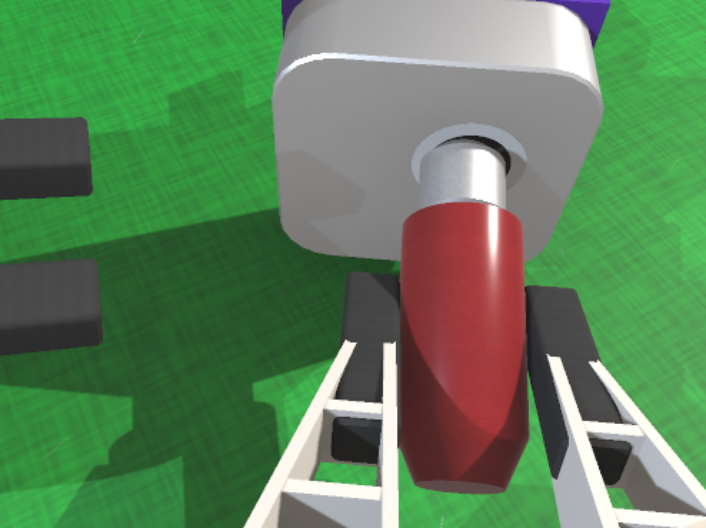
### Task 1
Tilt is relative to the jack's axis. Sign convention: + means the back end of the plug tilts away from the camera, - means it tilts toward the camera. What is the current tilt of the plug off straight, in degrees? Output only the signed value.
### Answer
+11
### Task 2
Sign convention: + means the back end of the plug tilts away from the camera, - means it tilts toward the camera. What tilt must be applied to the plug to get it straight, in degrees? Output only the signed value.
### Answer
-11
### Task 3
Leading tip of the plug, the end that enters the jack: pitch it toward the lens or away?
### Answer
Away
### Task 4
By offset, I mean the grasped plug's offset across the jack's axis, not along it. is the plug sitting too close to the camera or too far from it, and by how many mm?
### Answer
too close to the camera, 3.4 mm
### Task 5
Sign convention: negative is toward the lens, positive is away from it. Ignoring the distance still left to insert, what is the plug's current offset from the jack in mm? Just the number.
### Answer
-3.4
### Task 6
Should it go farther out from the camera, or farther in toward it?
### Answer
Farther out from the camera, 3.4 mm.
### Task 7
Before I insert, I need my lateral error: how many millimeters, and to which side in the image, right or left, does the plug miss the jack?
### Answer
1.0 mm, left
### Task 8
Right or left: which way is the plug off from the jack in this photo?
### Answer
It's off to the left.
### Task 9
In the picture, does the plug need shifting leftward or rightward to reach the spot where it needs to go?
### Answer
It needs shifting rightward.
